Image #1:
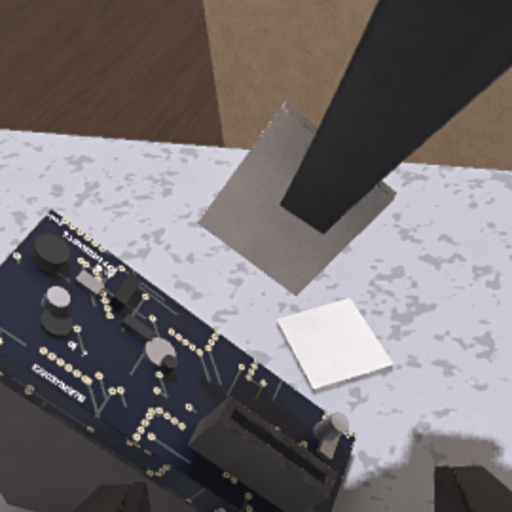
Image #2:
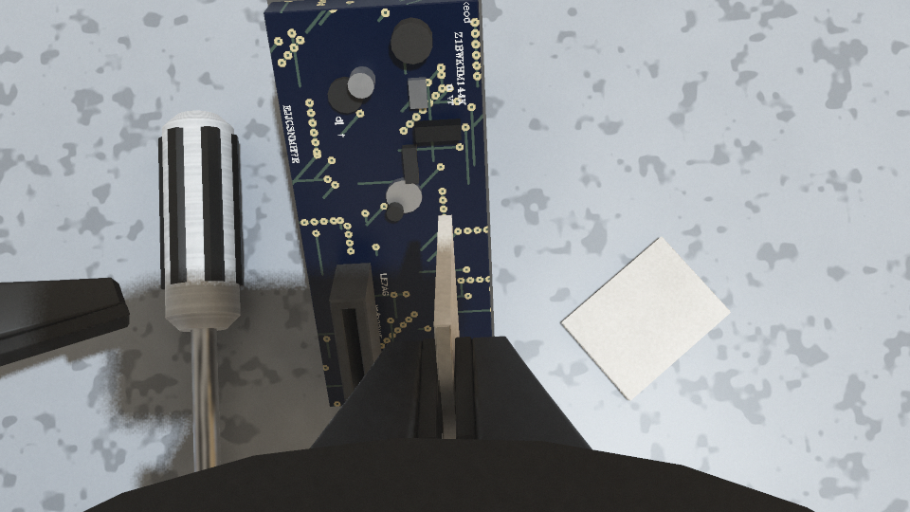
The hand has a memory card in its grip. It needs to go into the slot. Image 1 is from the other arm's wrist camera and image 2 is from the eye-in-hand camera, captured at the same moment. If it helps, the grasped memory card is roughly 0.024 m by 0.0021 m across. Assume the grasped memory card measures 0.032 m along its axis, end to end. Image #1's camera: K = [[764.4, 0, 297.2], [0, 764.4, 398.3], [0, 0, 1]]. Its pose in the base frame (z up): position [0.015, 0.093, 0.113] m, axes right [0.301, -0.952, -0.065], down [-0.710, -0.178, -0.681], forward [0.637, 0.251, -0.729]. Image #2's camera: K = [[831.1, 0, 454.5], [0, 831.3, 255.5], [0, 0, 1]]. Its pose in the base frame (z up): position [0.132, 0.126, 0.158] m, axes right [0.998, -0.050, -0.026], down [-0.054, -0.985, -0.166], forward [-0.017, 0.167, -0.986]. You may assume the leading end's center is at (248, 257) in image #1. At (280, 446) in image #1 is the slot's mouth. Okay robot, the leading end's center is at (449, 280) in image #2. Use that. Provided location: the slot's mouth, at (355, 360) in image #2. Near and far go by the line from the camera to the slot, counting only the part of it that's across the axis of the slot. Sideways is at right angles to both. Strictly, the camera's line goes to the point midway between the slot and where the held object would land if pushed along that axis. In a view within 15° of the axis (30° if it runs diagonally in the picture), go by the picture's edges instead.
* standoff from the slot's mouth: 17.3 mm
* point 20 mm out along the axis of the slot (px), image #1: (338, 407)
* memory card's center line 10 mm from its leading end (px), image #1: (274, 228)
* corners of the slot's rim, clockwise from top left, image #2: (341, 310), (354, 309), (368, 407), (356, 408)
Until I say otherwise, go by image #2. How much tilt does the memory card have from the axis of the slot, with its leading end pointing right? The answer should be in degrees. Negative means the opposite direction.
1
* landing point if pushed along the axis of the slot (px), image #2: (448, 230)
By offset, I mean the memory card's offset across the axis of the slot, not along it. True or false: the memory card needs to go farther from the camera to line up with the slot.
True
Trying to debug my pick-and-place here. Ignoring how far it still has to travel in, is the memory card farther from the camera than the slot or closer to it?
Closer
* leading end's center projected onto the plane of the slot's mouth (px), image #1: (207, 302)
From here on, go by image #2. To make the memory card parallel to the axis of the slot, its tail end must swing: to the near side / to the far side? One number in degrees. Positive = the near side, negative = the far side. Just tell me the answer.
-2
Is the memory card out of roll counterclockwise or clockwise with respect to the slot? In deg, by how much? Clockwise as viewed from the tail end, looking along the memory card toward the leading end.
0°
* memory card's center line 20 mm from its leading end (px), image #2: (448, 350)
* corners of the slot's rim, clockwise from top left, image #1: (235, 408), (328, 474), (324, 483), (231, 417)
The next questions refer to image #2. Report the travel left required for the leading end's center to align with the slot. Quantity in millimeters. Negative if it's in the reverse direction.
15.7
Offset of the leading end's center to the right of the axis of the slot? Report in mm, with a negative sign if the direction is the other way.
15.7
